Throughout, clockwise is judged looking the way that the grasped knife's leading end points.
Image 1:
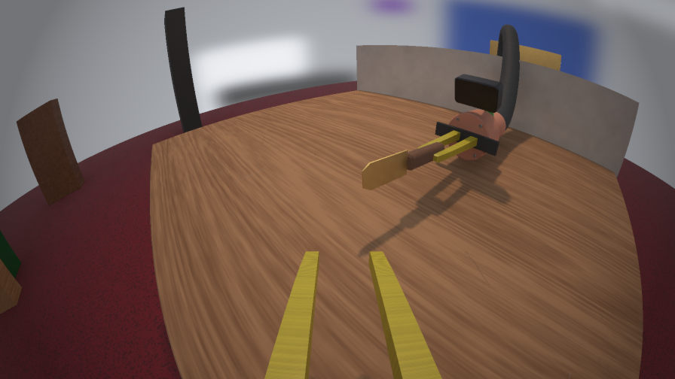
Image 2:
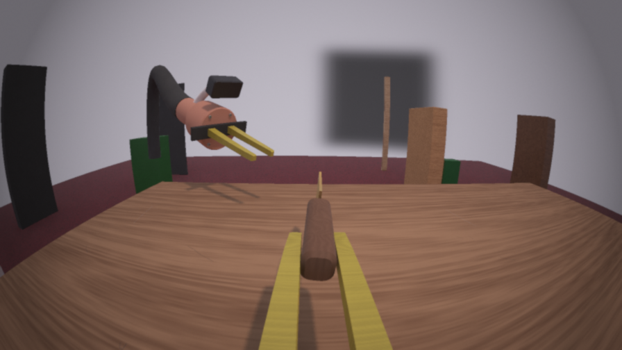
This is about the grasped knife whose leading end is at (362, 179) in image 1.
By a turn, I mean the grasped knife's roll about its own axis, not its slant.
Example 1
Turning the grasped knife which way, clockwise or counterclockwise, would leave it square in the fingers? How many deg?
6° counterclockwise
